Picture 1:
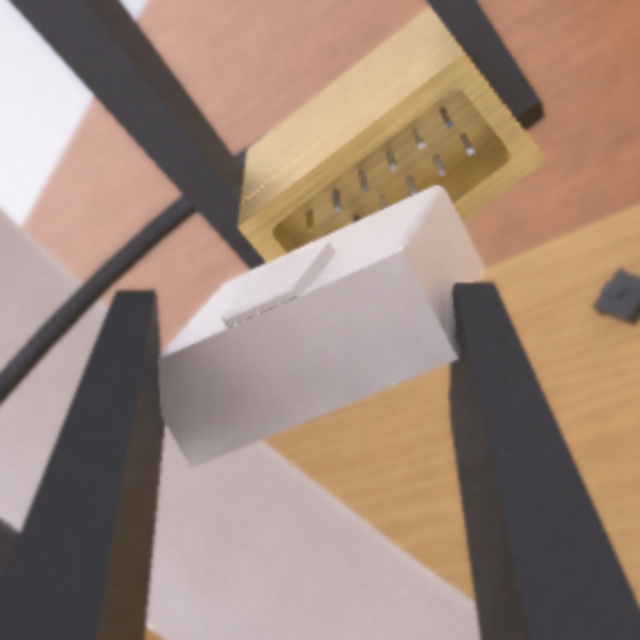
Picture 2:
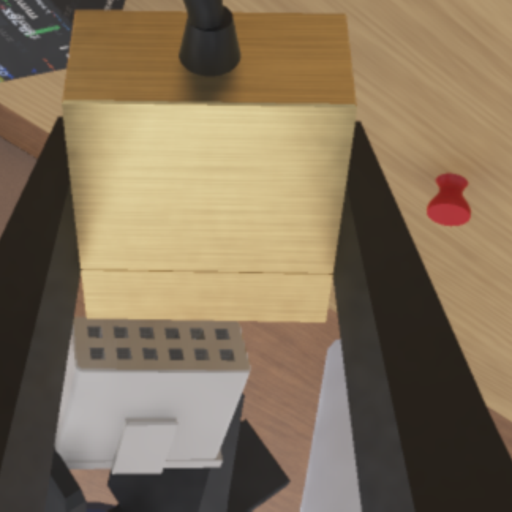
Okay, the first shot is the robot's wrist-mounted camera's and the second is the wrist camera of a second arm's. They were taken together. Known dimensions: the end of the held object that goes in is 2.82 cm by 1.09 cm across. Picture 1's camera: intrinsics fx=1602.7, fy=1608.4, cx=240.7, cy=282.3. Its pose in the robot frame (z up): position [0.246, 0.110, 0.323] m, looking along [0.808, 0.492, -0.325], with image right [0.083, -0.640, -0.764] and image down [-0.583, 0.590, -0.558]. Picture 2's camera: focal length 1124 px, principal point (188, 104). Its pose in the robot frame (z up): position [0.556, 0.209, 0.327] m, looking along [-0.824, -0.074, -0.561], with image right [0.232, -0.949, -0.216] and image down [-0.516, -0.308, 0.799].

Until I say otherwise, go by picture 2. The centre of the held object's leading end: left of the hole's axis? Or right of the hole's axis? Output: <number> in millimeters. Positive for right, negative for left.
-7.0
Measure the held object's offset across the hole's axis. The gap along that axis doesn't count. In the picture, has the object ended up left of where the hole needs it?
Yes
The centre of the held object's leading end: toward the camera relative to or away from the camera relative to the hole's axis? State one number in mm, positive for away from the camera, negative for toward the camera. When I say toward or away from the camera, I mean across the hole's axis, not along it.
0.5
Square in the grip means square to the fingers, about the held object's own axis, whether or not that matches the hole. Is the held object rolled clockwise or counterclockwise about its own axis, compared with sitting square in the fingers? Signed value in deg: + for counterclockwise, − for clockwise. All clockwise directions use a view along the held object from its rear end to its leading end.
28
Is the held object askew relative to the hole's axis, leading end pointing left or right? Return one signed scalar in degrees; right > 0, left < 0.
13
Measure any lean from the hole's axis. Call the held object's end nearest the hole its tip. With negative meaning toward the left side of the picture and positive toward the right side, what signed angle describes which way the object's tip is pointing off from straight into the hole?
+13°
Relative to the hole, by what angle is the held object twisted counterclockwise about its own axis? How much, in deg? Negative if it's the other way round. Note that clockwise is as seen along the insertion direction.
-10
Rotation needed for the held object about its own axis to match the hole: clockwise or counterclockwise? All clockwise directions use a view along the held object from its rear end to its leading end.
Counterclockwise
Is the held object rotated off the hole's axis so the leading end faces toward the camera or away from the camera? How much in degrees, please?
Away, 7 degrees
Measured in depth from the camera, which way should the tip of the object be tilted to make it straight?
Toward the camera
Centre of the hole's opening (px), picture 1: (390, 194)
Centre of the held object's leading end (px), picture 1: (350, 278)
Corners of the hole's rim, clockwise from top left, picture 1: (268, 230), (458, 84), (514, 157), (325, 299)
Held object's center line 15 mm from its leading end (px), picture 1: (317, 325)
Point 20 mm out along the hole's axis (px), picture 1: (400, 240)
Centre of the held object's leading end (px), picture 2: (161, 343)
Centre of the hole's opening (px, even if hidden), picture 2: (206, 272)
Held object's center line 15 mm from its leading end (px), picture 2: (143, 401)
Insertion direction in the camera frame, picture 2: [0.00, -0.71, -0.71]
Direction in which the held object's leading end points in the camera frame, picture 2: [0.22, -0.77, -0.60]
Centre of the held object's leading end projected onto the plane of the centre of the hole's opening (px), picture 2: (158, 270)
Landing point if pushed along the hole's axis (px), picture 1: (345, 231)
